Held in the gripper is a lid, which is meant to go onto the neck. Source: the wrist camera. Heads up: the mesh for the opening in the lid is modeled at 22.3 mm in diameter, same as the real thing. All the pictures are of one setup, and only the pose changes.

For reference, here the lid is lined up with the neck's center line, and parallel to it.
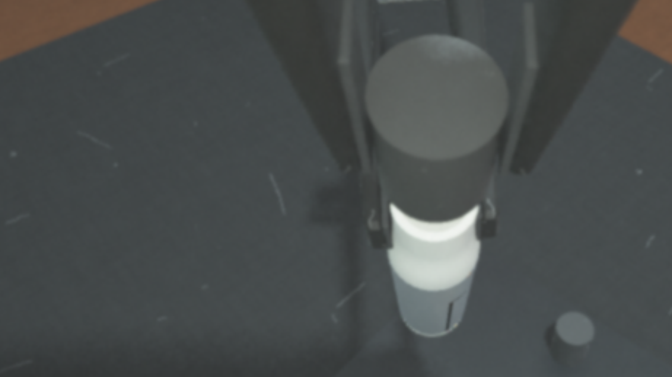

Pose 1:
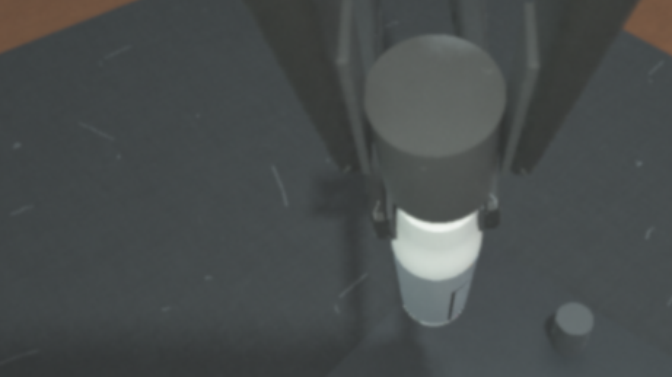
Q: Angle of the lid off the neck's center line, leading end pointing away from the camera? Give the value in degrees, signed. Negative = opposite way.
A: -1.9

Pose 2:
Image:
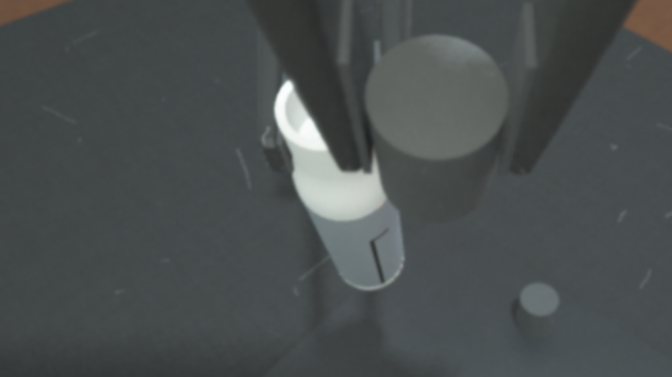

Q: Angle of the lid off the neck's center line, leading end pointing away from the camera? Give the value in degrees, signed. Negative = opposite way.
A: 0.0

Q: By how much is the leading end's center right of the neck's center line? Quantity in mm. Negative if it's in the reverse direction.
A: +22
